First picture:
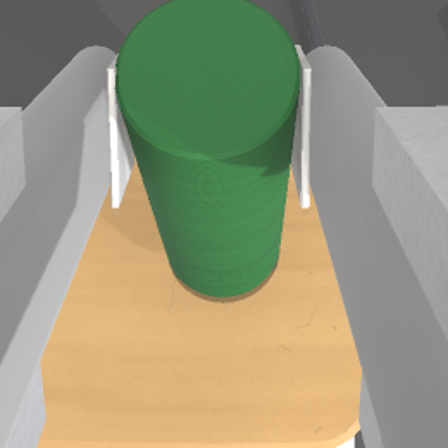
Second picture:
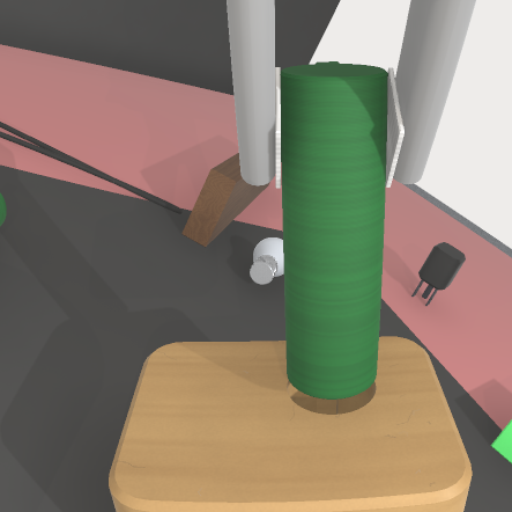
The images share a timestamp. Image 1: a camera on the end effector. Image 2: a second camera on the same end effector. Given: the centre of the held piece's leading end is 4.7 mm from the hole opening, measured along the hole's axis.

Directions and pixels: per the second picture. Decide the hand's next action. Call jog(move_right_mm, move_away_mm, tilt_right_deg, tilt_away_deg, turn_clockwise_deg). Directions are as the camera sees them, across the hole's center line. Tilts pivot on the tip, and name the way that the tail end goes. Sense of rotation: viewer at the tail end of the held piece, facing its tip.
jog(0.0, 0.0, 0, 0, 0)
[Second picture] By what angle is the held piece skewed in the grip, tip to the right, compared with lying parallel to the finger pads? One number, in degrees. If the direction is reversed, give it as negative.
1
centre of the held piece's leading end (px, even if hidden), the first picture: (222,242)
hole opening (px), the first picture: (223,247)
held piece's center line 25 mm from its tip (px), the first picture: (219,207)
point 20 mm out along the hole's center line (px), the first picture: (221,221)
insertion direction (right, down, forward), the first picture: [0.00, 0.44, 0.90]
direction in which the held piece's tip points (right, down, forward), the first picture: [0.01, 0.43, 0.90]
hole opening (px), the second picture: (331,386)
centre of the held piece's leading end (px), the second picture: (331,373)
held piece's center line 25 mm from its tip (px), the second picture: (332,296)
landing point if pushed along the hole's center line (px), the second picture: (331,386)
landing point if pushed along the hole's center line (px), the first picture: (223,247)
